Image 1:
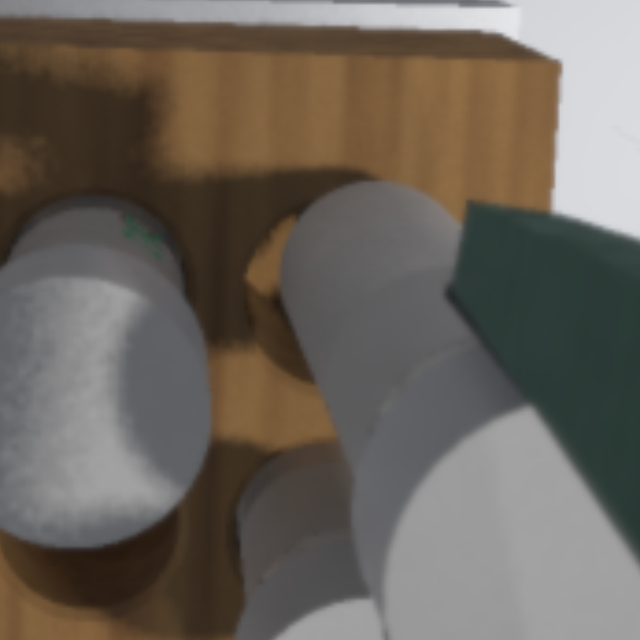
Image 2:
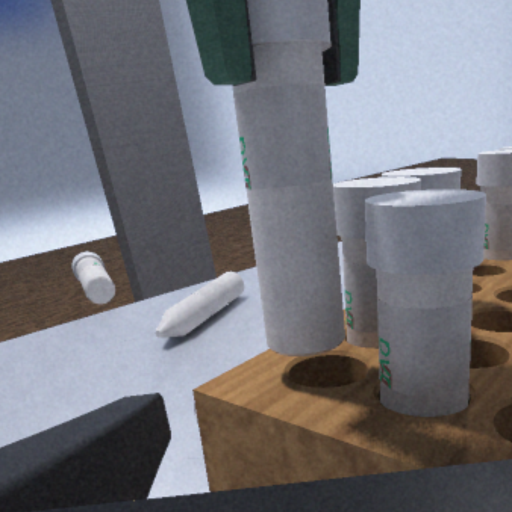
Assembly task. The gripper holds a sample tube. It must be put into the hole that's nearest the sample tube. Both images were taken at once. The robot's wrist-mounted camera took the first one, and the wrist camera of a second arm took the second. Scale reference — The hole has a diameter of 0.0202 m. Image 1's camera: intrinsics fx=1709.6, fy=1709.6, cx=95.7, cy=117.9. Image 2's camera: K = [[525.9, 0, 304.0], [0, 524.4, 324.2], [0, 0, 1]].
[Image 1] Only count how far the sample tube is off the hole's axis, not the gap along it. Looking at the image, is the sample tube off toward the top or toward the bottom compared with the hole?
It's off toward the top of the image.
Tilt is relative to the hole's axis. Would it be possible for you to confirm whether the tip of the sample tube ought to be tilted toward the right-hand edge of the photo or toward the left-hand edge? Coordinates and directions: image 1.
It ought to be tilted toward the right-hand edge.
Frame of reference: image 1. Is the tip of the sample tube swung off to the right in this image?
No.
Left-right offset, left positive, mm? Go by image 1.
-2.4 mm
